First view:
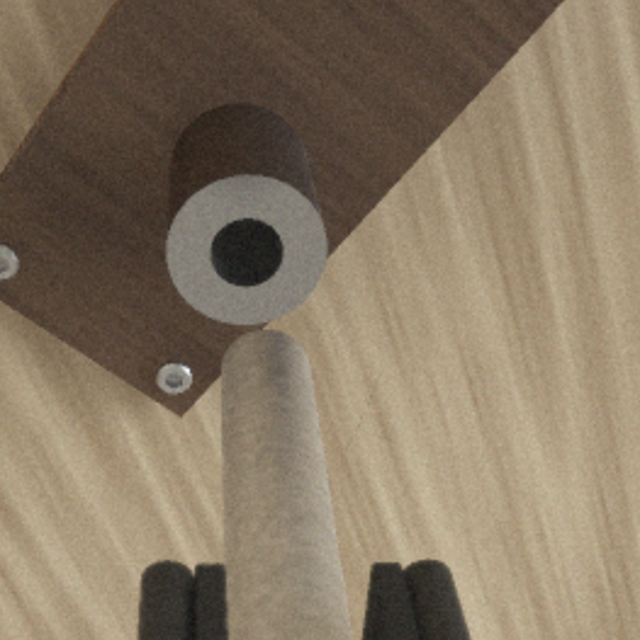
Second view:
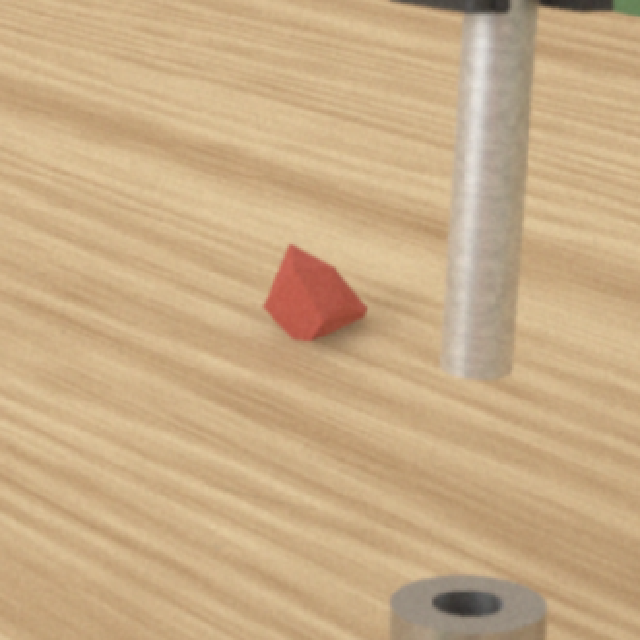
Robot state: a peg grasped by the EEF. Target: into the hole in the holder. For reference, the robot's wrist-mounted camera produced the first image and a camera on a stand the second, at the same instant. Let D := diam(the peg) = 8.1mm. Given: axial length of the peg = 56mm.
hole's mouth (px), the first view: (246, 253)
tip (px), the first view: (265, 369)
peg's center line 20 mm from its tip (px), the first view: (275, 490)
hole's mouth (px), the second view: (468, 603)
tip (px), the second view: (476, 369)
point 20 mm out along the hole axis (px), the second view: (472, 436)
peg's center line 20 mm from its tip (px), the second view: (488, 194)
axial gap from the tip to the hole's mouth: 28 mm
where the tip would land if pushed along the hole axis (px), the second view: (469, 607)
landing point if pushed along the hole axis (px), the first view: (251, 242)

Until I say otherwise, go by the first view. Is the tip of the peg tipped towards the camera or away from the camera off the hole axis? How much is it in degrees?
3° away

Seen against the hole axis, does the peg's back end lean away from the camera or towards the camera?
towards

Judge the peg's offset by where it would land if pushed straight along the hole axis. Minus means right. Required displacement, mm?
1 mm

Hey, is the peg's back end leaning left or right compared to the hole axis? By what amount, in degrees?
1° left

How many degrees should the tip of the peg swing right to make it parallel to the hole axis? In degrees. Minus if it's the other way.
-1

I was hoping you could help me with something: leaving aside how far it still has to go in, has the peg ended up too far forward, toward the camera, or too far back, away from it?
forward

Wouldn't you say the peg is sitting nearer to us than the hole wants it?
Yes

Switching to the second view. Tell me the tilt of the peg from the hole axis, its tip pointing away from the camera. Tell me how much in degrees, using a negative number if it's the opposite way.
2

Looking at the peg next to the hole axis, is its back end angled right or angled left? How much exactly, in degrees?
2° right
